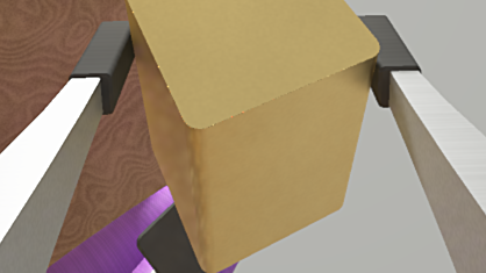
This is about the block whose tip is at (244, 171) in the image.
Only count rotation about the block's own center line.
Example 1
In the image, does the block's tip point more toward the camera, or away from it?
Away
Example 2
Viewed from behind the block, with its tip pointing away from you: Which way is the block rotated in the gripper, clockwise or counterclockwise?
Counterclockwise
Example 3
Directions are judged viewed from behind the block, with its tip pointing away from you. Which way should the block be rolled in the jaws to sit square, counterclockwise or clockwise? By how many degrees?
Clockwise, 25°
